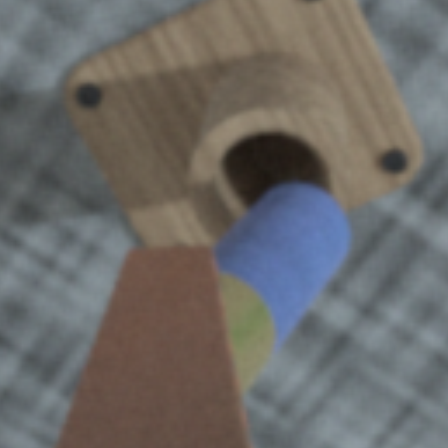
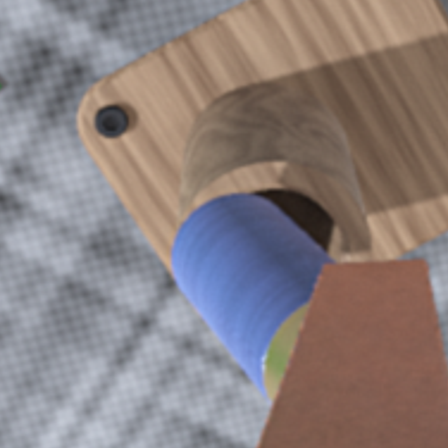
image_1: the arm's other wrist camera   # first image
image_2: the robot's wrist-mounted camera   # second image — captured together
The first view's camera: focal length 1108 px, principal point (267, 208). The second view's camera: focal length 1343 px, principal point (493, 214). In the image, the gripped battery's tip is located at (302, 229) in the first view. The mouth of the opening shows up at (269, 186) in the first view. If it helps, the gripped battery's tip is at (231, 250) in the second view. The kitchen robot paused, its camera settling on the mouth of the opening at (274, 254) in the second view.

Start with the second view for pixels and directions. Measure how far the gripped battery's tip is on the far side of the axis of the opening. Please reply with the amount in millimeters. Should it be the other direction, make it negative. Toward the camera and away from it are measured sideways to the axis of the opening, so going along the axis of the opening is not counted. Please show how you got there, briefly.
The second view: tip at (231, 250), opening at (274, 254)
The first view: tip at (302, 229), opening at (269, 186)
Let g be the gap along the axis, d the offset away from the second view's camera, and s the offset to the right in the second view
s ≈ -5.0 mm
In the second view it looks -0.8 mm out along the axis: 0.39 g + 0.92 d + 0.04 s = -0.8
In the first view it looks 5.6 mm out along the axis: 0.36 g - 0.93 d + 0.06 s = 5.6
Solving: g = 7.0 mm, d = -3.6 mm
Answer: -3.6

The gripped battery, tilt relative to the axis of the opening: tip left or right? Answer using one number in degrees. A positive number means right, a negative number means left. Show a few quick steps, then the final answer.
Tip at (231, 250)
20 mm back along its center line: (294, 318)
If it were straight, that would be at (232, 328)
The difference has a component of 62.4 px right
At about 9.96 px/mm, that's 62.4 / 9.96 = 6.3 mm
Its rear end leans asin(6.3 / 20) = 18° that way, so its tip points left
Answer: -18
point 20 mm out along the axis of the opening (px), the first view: (264, 241)
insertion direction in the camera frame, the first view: [0.04, -0.37, 0.93]
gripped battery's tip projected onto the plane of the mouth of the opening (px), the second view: (231, 228)
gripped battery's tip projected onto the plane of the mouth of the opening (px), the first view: (302, 211)
